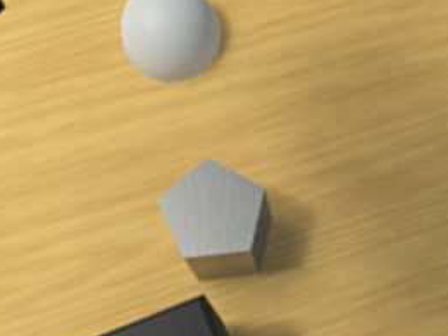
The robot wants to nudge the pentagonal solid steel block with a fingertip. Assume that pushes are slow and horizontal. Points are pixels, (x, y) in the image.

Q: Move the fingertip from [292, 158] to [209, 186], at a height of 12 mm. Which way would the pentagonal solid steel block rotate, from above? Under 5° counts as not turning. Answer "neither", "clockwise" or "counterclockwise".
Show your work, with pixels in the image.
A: In the image, it goes mostly left.
The center of mass is at [219, 225].
The push's line passes above the center of mass.
Pushing left, above the center of mass, turns it counterclockwise.
Answer: counterclockwise
